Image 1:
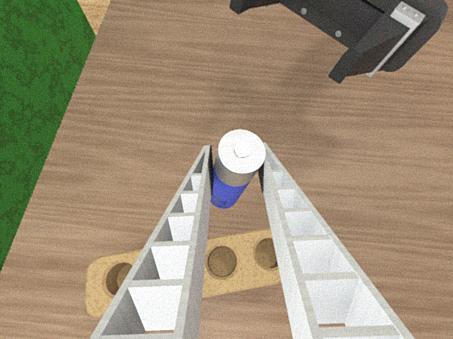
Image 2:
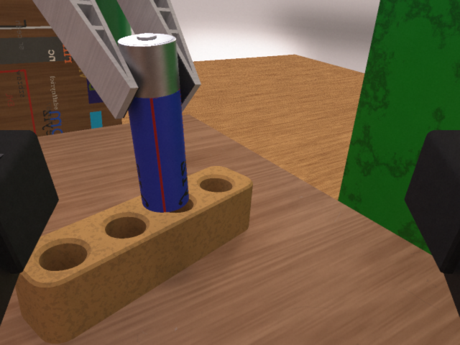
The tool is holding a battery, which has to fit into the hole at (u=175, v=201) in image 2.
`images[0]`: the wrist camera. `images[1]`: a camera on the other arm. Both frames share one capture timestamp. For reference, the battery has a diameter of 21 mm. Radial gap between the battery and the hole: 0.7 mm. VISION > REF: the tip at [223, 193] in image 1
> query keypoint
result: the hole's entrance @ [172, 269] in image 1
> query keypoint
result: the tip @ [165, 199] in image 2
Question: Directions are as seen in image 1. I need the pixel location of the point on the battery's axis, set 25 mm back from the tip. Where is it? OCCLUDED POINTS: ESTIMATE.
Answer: [228, 182]

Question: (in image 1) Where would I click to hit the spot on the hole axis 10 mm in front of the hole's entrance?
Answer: [170, 269]

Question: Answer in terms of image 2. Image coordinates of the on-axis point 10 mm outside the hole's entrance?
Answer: [175, 187]

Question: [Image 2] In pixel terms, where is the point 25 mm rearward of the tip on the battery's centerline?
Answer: [159, 149]

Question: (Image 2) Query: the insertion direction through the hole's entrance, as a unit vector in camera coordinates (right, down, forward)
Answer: [-0.06, 0.89, 0.45]

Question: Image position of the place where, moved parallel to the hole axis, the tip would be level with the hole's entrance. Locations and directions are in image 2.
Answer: [166, 263]

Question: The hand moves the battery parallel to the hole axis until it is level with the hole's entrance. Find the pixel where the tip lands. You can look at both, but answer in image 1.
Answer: [222, 206]

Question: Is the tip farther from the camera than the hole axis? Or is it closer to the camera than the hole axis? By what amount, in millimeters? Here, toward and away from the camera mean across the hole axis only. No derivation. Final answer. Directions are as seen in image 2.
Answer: 60 mm closer

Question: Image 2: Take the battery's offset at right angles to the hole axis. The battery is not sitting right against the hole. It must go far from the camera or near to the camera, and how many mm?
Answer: Far from the camera, by 60 mm.

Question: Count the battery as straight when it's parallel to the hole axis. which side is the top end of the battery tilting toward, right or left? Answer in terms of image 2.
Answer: left

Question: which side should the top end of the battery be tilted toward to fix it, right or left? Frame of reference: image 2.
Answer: right

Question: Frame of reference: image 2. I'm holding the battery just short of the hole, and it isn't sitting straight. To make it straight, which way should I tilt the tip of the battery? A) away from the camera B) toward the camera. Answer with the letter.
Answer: B

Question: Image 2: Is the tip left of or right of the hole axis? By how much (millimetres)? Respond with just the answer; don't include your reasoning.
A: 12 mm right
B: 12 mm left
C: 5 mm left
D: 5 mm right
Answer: C

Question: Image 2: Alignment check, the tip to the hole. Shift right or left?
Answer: Right

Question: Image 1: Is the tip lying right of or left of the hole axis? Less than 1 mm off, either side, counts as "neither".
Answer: Right

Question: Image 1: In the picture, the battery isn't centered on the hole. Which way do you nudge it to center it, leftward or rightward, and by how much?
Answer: Leftward, 36 mm

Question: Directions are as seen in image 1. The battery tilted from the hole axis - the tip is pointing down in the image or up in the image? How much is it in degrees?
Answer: 0°

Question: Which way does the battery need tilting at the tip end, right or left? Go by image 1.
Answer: Right

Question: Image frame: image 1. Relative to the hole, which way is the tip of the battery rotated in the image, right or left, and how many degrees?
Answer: Left, 6 degrees
